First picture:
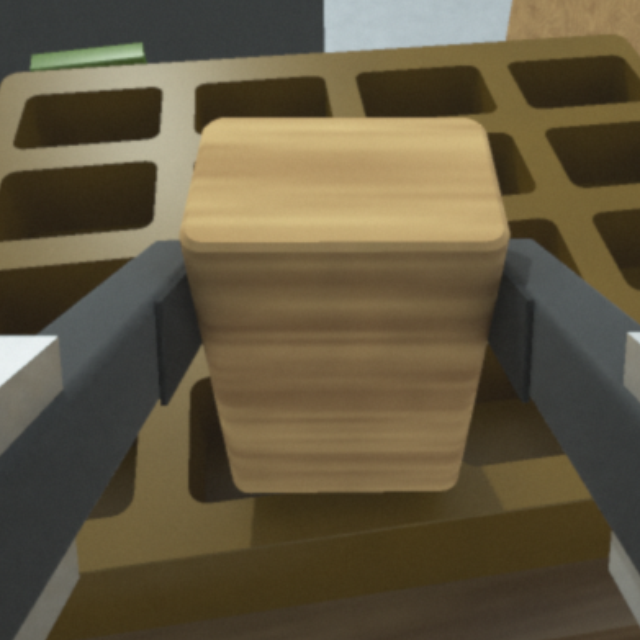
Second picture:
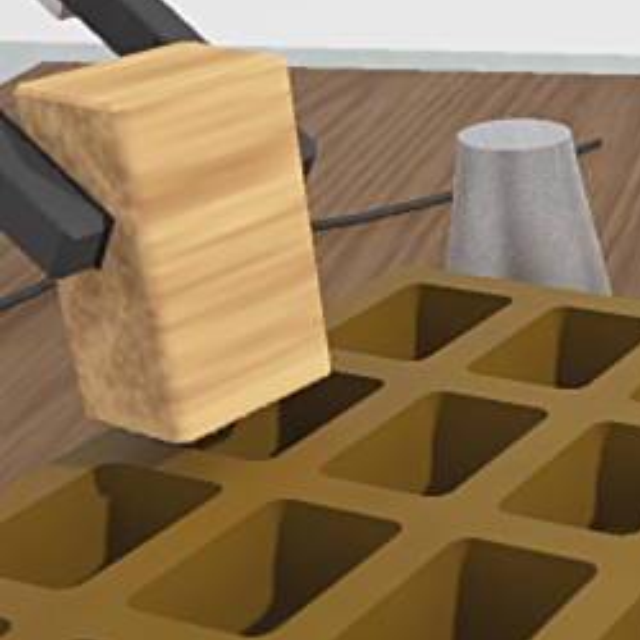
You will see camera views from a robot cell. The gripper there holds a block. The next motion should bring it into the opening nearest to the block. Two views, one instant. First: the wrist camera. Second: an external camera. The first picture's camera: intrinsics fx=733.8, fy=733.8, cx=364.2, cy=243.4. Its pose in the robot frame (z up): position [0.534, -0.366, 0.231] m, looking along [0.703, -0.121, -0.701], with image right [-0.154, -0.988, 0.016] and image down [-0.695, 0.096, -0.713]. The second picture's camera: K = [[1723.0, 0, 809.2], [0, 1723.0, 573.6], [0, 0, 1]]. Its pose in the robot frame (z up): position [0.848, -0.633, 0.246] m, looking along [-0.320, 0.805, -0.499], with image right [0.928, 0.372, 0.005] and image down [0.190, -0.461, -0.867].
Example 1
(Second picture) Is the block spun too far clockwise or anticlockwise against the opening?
clockwise

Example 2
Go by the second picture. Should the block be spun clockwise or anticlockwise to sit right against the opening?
anticlockwise

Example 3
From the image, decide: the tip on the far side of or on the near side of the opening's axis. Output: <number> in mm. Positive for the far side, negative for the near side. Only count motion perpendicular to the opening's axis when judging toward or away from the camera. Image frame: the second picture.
-3.7
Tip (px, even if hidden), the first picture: (346, 426)
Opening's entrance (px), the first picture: (294, 424)
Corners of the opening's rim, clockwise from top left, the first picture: (189, 378), (384, 356), (410, 475), (187, 506)
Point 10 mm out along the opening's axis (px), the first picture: (292, 398)
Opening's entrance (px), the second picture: (272, 408)
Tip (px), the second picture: (212, 394)
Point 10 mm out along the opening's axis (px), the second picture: (265, 365)
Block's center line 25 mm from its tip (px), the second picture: (191, 279)
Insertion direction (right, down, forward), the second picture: [-0.01, 0.87, 0.50]
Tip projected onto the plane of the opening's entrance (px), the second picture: (217, 423)
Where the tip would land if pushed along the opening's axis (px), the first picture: (346, 443)
